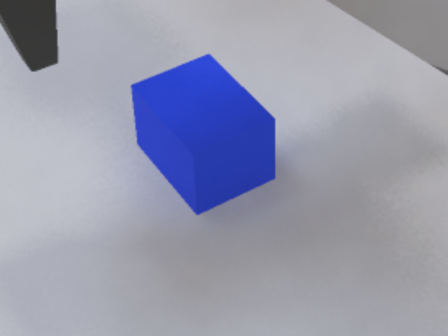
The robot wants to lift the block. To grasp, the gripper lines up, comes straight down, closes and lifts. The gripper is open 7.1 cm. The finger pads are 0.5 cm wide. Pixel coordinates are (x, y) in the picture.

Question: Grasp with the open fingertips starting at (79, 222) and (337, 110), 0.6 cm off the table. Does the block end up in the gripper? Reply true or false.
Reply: true
